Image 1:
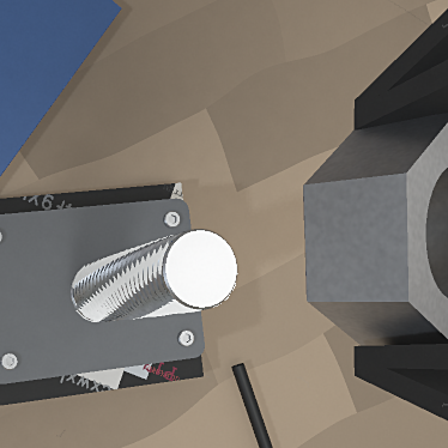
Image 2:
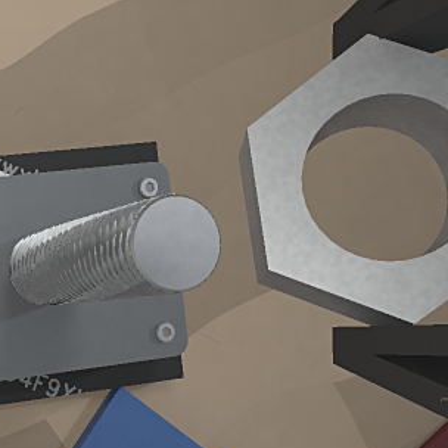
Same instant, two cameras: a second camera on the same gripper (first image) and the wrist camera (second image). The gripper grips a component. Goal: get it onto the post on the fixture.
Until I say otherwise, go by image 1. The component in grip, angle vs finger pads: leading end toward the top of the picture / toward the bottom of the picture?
up

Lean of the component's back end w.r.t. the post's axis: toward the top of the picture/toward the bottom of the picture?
down

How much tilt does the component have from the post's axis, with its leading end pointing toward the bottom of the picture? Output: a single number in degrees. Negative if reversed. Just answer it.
-9

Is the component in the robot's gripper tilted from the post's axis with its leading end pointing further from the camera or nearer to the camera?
nearer

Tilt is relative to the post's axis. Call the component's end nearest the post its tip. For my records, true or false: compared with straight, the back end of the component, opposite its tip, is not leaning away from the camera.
False

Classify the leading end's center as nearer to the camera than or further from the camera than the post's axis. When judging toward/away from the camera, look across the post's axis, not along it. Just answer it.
further

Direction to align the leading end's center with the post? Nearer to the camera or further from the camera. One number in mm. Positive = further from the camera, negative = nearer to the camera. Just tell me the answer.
-1

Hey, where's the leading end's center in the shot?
(356, 238)

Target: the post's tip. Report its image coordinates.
(201, 268)

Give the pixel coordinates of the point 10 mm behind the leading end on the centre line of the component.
(429, 234)

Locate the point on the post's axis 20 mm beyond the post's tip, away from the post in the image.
(253, 257)

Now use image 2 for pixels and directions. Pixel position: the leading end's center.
(365, 201)

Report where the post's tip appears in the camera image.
(177, 243)

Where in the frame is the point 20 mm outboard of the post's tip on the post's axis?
(245, 230)

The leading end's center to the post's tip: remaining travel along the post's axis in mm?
47 mm

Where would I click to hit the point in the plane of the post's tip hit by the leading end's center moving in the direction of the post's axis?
(172, 239)

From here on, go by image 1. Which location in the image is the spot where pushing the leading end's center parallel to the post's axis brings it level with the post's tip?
(205, 271)

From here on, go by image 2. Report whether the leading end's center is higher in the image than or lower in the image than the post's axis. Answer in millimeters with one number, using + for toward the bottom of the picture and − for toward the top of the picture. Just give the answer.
-1

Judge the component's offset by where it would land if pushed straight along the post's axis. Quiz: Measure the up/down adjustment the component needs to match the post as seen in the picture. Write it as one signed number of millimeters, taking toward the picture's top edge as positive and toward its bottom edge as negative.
-1 mm

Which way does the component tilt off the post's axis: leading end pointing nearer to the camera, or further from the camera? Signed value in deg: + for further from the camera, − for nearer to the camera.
25

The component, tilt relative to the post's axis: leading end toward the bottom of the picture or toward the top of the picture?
down
